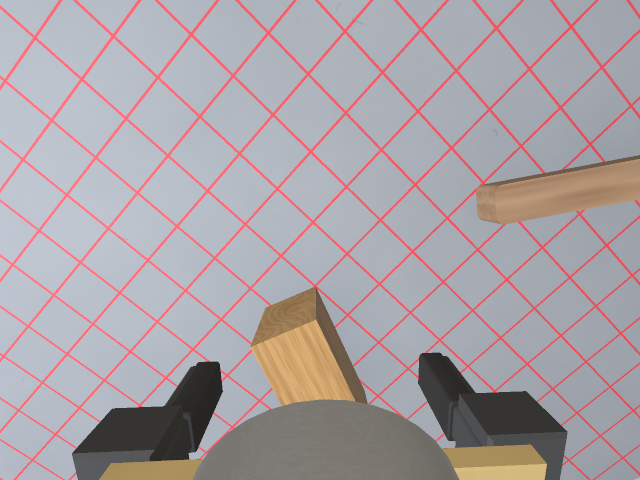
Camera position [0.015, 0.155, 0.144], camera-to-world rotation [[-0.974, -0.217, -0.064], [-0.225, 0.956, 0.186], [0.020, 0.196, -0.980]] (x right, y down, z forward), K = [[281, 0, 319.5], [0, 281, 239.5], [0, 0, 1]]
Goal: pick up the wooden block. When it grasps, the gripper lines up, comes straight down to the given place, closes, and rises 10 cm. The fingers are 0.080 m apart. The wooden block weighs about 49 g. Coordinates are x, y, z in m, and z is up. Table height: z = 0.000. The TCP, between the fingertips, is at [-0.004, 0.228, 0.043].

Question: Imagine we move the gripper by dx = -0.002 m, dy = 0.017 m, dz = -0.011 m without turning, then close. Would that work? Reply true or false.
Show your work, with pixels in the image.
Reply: Open fingertips: [227, 394] and [403, 386]
Their height above the table: 0.032 m
Way in: clear.
The fingers overlap it by 0.006 m from their tips.
Width at the pads: 0.036 m
Once gripped, the pads press on it about 10° from head-on.
Weight: about 49 g
Center of mass: [317, 372], 0.001 m horizontally from the middle of where it's gripped
The pads can hold that.
Answer: true

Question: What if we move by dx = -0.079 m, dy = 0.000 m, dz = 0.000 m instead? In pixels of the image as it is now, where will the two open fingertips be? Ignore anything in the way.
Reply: [408, 411] and [594, 403]
